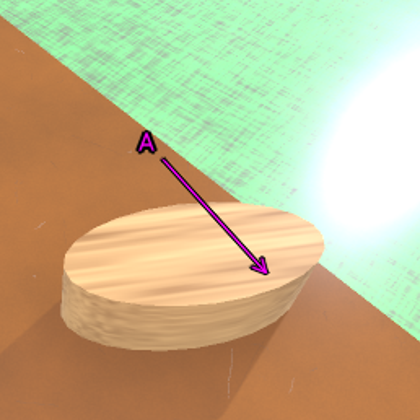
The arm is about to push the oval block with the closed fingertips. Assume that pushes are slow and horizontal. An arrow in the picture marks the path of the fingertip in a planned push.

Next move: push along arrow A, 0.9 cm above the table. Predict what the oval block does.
It slides, and turns clockwise by about 25° (seen from above).
